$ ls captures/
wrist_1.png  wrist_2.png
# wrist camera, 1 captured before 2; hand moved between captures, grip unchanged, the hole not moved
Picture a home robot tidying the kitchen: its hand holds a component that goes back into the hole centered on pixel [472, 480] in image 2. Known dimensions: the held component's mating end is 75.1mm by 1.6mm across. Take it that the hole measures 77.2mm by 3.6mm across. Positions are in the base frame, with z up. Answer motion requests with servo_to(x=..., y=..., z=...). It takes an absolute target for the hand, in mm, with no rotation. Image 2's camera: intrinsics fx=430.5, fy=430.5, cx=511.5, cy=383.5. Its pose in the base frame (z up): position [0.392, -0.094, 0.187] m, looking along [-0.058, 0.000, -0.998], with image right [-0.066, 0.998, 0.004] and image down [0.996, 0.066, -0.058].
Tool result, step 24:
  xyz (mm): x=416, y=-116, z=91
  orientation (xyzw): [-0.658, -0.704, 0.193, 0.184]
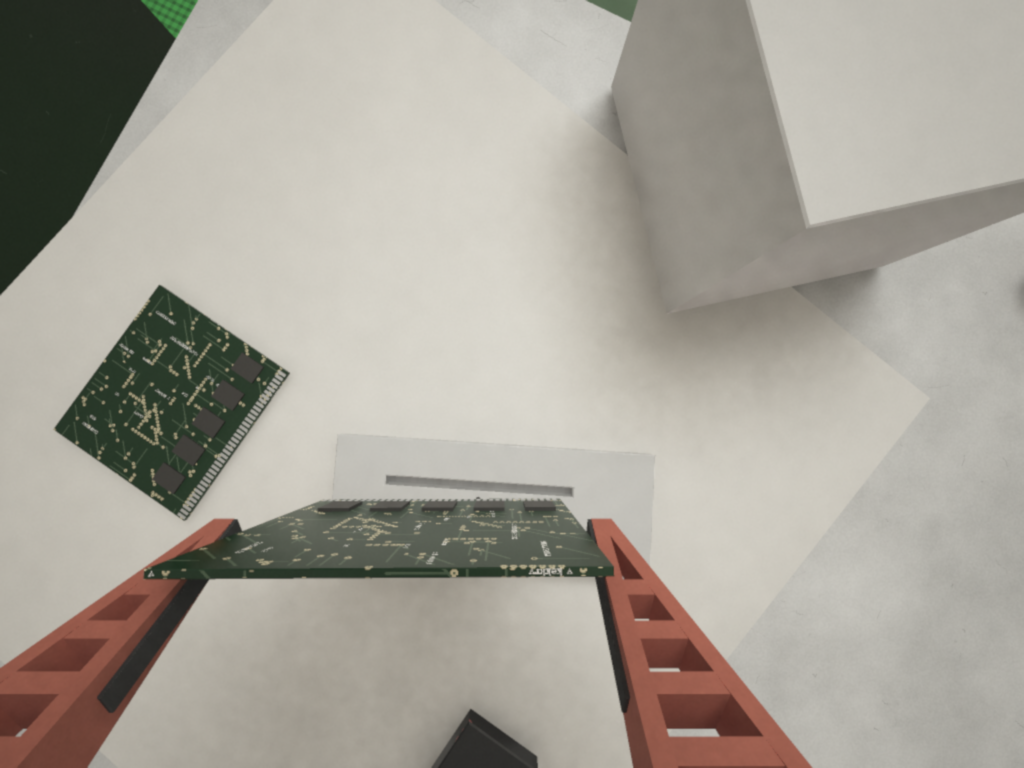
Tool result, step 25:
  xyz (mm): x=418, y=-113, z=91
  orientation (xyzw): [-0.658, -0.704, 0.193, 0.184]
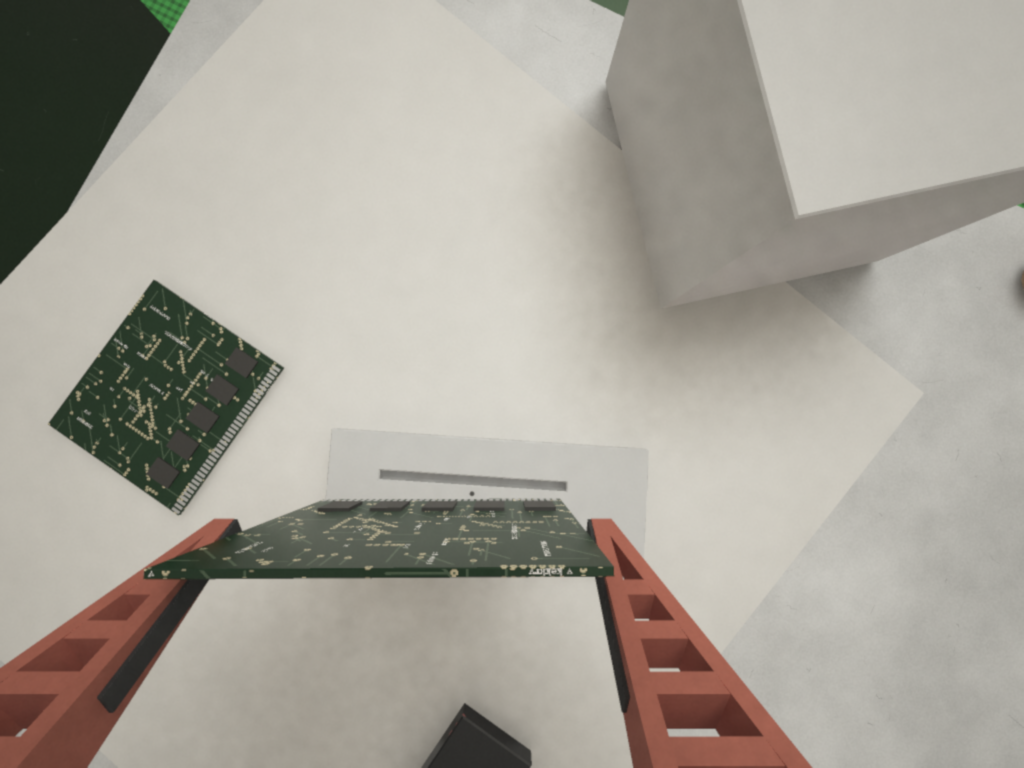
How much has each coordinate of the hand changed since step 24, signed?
x=2, y=3, z=0
